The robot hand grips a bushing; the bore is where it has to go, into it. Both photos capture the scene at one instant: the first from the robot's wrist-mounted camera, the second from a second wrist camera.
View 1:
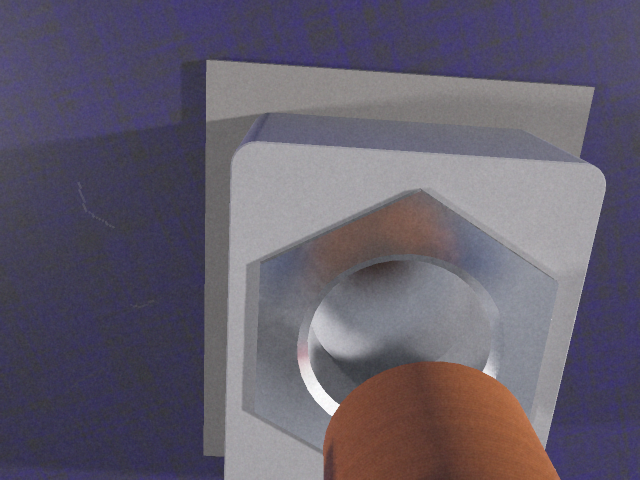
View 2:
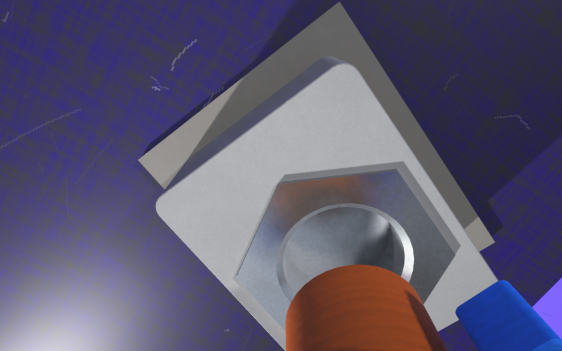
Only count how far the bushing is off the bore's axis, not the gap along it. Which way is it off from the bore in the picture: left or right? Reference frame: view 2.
Left
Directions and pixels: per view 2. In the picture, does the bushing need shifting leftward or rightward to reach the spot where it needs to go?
It needs shifting rightward.
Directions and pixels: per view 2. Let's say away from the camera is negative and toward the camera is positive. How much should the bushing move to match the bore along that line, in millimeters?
-2 mm
